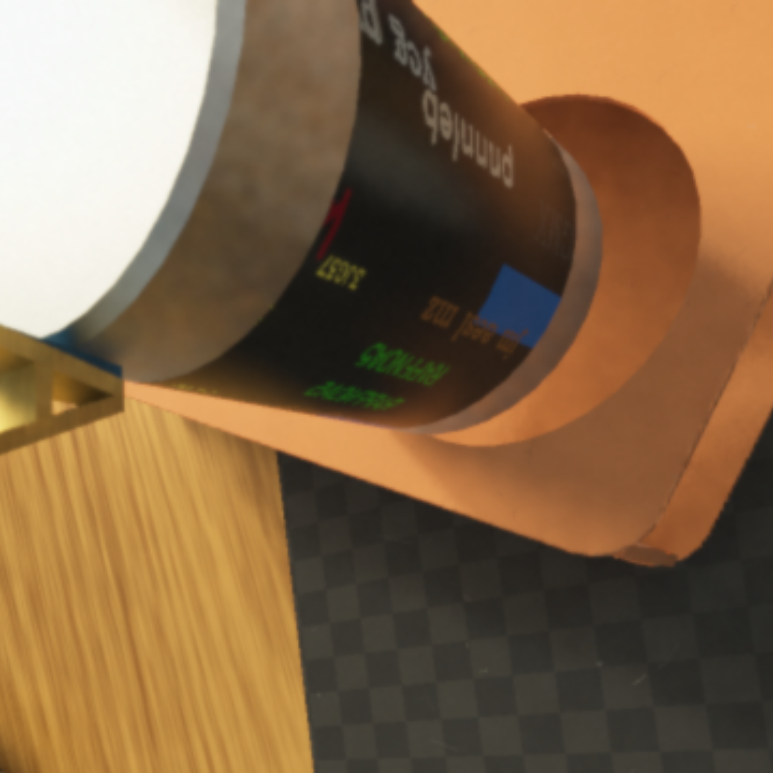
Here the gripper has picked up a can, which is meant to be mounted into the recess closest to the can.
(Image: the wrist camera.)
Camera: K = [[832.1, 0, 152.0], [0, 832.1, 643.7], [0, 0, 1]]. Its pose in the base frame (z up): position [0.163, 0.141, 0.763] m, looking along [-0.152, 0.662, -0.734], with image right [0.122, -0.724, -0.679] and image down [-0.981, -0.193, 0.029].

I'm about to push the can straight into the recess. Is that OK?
No. Swing the can's rear end 4° toward the top of the picture, pivoting on its leading end. Shift the can 9.9 mm to the right. Then slide it straight in.
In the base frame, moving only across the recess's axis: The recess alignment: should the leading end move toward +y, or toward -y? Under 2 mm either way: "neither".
-y
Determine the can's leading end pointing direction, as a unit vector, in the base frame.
[0.07, -0.01, -1.00]
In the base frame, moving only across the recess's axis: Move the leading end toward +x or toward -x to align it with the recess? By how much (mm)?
+x, 3.0 mm
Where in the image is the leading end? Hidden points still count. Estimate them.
x=449, y=289
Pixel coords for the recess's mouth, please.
x=505, y=277
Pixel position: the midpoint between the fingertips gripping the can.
x=107, y=132
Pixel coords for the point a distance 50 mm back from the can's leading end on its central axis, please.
x=322, y=228
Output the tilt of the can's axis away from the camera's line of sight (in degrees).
29°
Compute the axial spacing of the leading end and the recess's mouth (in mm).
5.1 mm
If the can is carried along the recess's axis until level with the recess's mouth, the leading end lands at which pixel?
x=459, y=295
